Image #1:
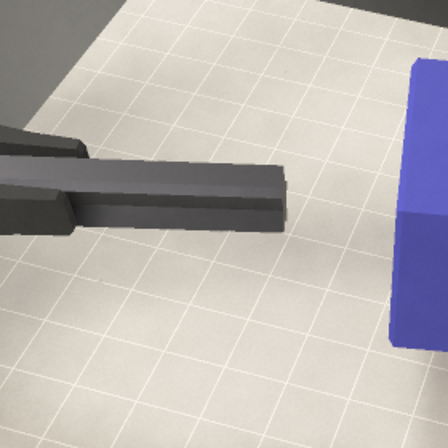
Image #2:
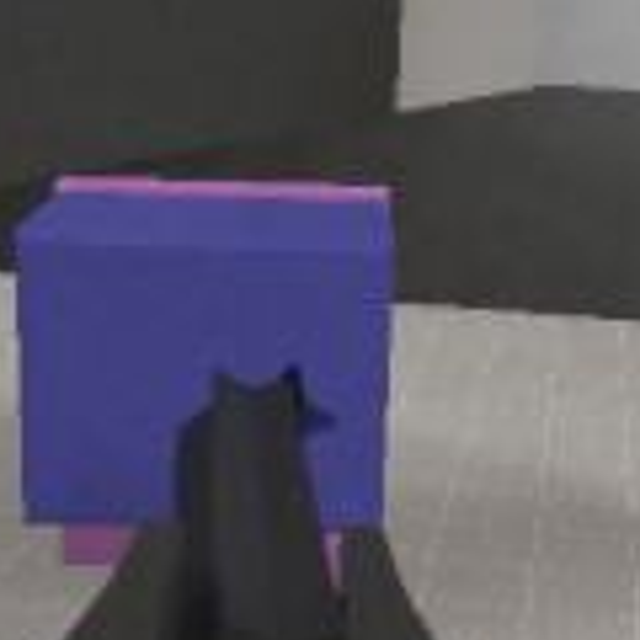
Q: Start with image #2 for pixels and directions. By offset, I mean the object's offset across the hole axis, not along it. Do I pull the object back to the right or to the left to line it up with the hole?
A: right

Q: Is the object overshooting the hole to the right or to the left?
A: left

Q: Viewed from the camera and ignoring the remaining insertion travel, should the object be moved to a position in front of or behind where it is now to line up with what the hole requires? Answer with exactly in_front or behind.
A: behind

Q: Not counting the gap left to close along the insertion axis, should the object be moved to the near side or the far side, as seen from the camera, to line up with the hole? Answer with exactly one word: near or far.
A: far

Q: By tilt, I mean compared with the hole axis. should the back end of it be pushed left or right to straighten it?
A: left

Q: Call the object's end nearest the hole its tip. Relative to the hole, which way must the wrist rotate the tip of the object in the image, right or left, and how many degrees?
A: Right, 5 degrees

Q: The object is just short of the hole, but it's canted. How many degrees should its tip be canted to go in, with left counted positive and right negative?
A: -5°

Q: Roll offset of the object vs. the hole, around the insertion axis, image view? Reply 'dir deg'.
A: cw 28

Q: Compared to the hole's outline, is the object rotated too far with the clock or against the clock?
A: with
